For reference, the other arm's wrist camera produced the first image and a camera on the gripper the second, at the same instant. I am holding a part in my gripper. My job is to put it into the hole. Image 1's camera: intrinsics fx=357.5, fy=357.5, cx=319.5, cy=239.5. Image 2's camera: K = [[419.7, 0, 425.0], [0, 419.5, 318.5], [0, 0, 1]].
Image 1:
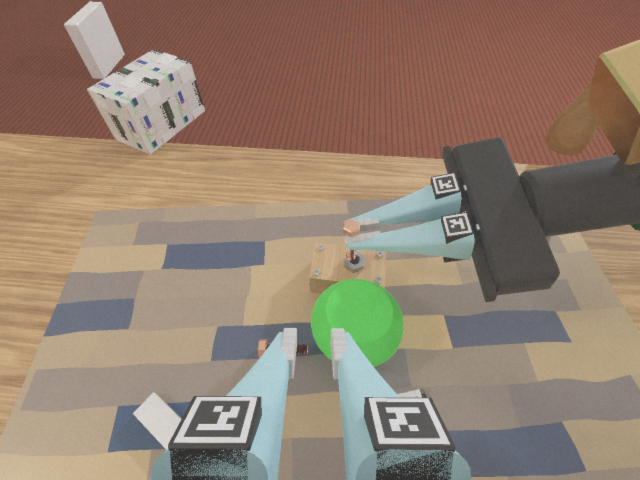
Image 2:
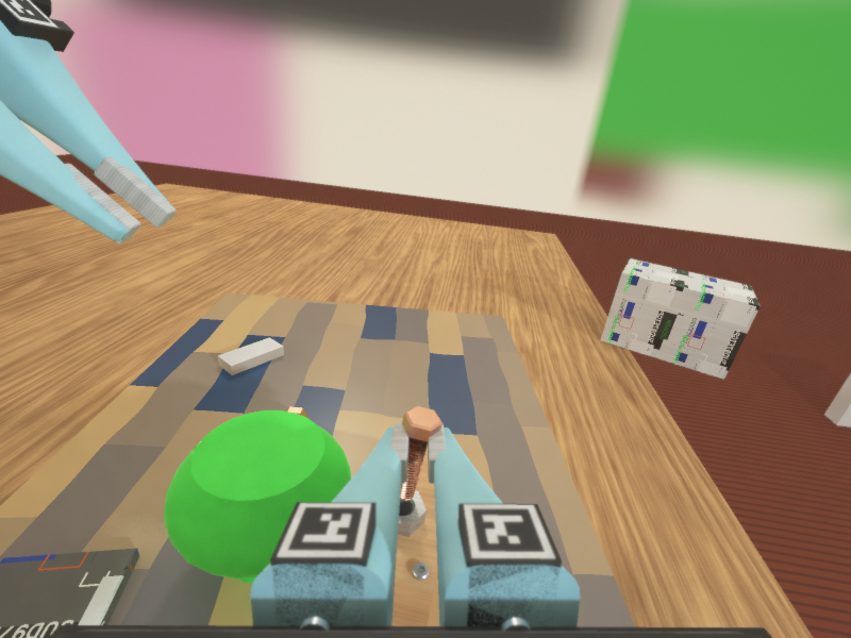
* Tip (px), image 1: (350, 257)
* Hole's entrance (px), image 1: (354, 259)
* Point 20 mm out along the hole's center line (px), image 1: (356, 245)
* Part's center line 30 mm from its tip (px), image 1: (351, 232)
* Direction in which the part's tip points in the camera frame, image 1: [0.05, 0.67, 0.74]
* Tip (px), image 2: (404, 493)
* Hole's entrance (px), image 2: (402, 505)
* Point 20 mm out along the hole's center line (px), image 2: (406, 467)
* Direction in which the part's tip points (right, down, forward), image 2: [-0.20, 0.90, 0.39]
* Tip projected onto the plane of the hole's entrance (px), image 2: (404, 498)
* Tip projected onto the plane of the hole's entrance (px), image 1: (350, 259)
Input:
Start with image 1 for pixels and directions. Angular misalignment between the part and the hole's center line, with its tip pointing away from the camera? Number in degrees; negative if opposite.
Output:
-5
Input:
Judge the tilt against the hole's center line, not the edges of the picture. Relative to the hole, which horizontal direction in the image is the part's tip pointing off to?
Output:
Right
